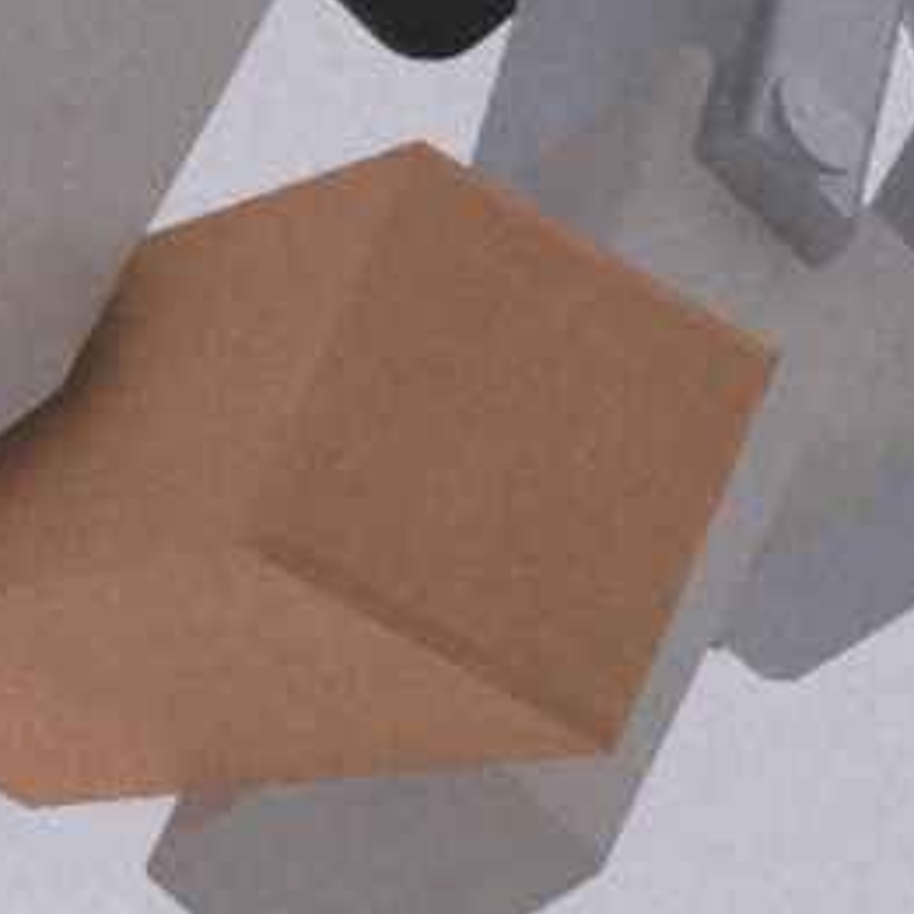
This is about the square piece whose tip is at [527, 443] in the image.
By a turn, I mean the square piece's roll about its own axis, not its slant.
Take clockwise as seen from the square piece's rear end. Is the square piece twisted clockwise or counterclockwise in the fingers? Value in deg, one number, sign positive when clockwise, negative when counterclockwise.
13
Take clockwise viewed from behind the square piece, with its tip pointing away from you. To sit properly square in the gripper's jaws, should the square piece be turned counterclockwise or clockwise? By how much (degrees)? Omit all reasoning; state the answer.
counterclockwise, 13°
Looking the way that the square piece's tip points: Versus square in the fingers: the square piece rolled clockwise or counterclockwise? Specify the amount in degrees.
clockwise, 13°
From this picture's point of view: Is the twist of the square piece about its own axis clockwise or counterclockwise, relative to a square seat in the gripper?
counterclockwise
